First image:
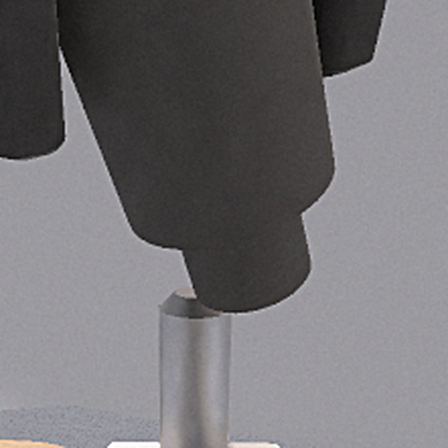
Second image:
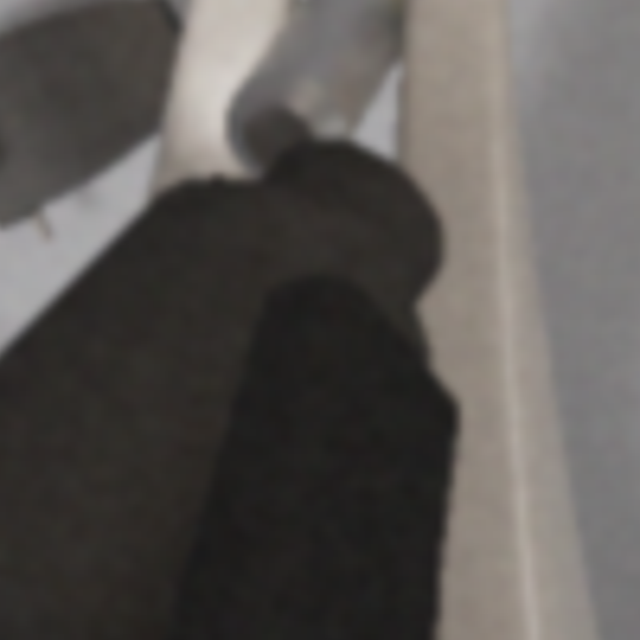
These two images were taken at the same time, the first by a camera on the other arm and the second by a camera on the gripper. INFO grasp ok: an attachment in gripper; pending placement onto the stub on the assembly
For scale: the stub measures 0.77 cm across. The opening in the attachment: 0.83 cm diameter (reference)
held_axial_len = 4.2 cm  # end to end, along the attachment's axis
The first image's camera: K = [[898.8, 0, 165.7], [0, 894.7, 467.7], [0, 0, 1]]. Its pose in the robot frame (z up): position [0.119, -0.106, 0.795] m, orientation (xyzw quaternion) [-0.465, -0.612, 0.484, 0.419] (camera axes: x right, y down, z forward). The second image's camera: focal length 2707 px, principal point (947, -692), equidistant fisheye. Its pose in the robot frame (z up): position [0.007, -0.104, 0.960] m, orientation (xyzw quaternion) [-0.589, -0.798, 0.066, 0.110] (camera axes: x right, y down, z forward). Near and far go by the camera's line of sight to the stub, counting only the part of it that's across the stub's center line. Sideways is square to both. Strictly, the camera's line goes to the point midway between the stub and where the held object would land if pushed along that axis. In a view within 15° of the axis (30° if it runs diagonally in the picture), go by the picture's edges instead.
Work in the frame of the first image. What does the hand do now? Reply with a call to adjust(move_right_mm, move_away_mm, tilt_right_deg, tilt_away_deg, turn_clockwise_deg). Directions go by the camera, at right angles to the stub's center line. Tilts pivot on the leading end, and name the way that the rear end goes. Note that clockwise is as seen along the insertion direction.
adjust(-5.7, 3.0, 15, 18, 0)
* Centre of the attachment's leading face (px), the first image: (252, 278)
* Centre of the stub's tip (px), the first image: (195, 292)
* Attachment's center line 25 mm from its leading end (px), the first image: (184, 21)
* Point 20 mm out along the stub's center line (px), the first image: (198, 82)
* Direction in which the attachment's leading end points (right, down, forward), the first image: [0.28, 0.68, 0.67]
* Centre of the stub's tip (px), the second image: (278, 139)
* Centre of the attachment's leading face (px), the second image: (359, 215)
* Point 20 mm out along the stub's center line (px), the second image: (195, 265)
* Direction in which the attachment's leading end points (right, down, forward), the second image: [0.29, -0.31, 0.91]
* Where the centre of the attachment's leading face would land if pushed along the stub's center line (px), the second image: (366, 201)
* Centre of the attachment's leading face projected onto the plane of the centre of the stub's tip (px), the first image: (251, 301)

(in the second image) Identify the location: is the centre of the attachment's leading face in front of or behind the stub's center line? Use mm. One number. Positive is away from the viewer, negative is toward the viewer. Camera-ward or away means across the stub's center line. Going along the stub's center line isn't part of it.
1
